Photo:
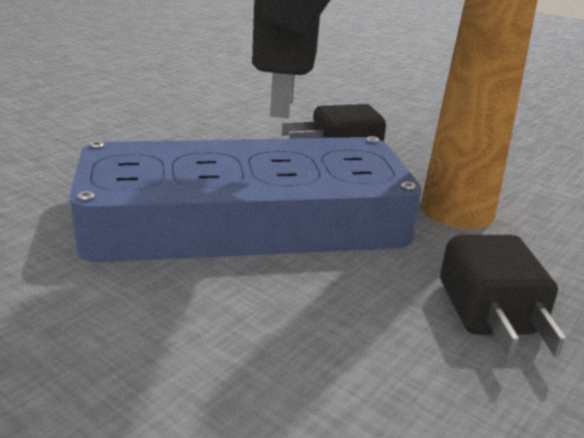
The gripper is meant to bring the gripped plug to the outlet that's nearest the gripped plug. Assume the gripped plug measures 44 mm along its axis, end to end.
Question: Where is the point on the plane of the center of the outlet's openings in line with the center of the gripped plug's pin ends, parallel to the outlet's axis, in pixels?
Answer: (278, 172)
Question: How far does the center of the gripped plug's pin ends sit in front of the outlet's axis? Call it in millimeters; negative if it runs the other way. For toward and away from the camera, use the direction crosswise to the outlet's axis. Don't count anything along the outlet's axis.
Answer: 4.9
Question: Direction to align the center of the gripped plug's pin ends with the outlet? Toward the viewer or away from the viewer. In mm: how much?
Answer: away, 4.9 mm
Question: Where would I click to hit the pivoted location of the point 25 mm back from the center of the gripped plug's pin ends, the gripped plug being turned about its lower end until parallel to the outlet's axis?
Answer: (285, 33)
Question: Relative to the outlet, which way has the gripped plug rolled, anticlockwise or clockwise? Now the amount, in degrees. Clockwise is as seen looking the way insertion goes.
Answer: clockwise, 16 degrees
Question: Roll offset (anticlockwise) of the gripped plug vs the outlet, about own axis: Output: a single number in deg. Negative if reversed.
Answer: -16
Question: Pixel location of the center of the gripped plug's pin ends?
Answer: (281, 109)
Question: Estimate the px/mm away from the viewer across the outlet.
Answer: 1.1
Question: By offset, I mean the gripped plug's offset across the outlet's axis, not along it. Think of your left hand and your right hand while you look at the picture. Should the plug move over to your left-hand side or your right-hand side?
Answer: It should move over to the right-hand side.
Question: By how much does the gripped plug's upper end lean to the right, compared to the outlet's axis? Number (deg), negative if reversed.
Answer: 1
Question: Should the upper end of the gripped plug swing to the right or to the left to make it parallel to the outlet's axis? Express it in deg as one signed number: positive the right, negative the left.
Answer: -1
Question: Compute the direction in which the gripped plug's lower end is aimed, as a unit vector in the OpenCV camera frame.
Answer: [-0.06, 0.82, 0.57]
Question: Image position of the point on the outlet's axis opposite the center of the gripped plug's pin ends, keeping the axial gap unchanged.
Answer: (287, 105)
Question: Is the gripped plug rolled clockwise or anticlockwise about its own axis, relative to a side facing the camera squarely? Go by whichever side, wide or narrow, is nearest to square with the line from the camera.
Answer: clockwise
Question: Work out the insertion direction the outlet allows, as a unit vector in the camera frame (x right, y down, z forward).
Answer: [-0.05, 0.87, 0.50]
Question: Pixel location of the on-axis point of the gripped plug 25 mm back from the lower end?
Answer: (286, 35)
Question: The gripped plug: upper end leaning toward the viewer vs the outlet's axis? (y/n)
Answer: yes
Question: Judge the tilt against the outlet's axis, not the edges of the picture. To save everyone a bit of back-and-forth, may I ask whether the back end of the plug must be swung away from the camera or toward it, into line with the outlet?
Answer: Away
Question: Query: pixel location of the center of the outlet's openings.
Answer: (283, 167)
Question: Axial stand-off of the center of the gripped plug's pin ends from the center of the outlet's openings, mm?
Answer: 23.4 mm
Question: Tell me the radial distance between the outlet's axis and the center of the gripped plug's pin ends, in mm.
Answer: 5.2 mm
